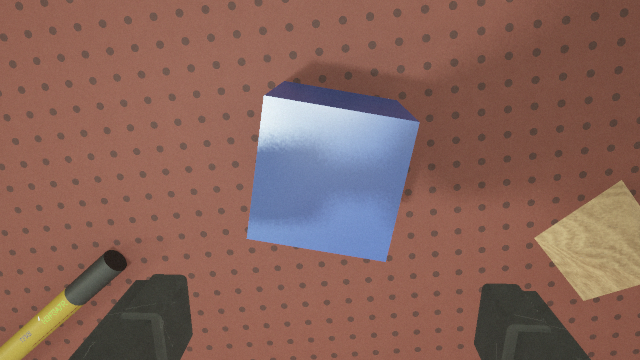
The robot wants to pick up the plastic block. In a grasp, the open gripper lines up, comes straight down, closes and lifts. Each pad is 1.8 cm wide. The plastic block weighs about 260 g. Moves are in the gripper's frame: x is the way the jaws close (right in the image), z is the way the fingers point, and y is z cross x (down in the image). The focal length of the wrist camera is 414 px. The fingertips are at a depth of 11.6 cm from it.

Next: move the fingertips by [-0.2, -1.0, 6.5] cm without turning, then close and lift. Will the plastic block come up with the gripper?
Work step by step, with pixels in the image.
Open fingertips: [236, 193] and [426, 197]
Their height above the table: 7.4 cm
Way in: clear.
Between the pads: nothing. They close 0.5 cm short of it.
Answer: No.
